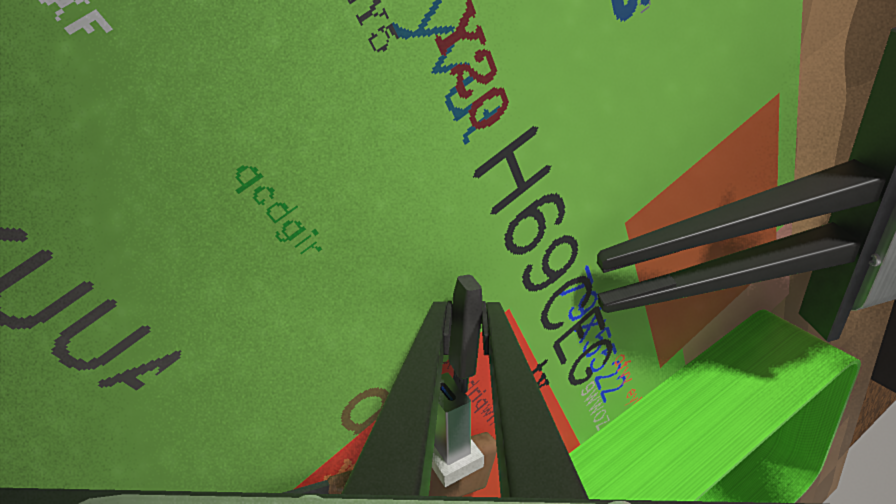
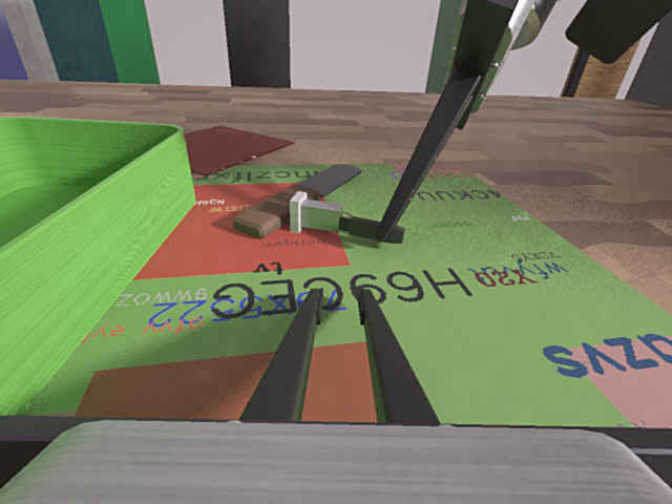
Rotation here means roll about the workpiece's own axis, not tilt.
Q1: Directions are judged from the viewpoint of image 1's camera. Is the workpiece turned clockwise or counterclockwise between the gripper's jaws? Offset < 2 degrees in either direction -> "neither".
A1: counterclockwise
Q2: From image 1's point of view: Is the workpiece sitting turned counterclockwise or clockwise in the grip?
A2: counterclockwise
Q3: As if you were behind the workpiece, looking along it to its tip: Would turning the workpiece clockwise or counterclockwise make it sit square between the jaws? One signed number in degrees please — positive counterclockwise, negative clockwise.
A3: -24
